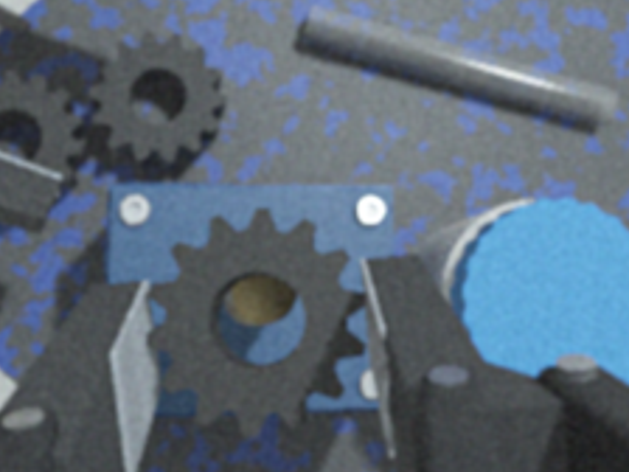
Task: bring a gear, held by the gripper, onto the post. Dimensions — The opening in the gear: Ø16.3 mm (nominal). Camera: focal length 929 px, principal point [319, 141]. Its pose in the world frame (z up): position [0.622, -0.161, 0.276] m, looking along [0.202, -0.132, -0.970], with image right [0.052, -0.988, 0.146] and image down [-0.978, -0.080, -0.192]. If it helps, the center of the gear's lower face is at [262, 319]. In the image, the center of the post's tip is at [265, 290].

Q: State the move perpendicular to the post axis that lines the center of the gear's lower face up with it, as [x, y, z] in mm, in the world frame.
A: [5.7, -1.0, 0.0]

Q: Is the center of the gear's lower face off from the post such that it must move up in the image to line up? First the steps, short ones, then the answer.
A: Leading end at [262, 319], post at [265, 290]
Gap along the axis ≈ 9.6 mm
Pushed straight on, it lands at [258, 319]
Its miss has a component of 28.9 px down in the image
Scale that way ≈ 5.09 px/mm
Offset = 28.9 / 5.09 = 5.7 mm
So: Yes

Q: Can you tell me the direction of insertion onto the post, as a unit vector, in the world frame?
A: [0.00, 0.00, -1.00]

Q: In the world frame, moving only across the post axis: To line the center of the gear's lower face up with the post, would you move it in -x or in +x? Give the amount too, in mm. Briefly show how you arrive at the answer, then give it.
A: Move right ≈ 1.3 mm, along [0.05, -1.00, 0.00]
Move down in the image ≈ -5.7 mm, along [-1.00, -0.05, 0.00]
x: 1.3 × 0.05 + -5.7 × -1.0 = 5.8 mm
So: 5.8 mm +x

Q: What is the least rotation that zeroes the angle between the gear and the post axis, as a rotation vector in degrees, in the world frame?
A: [8, 1, 0]

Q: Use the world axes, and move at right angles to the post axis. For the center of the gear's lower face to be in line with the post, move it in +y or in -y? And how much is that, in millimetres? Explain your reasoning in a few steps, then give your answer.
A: Move right ≈ 1.3 mm, along [0.05, -1.00, 0.00]
Move down in the image ≈ -5.7 mm, along [-1.00, -0.05, 0.00]
y: 1.3 × -1.0 + -5.7 × -0.05 = -1.0 mm
So: 1.0 mm -y

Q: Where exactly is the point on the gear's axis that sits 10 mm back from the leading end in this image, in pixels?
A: [259, 319]
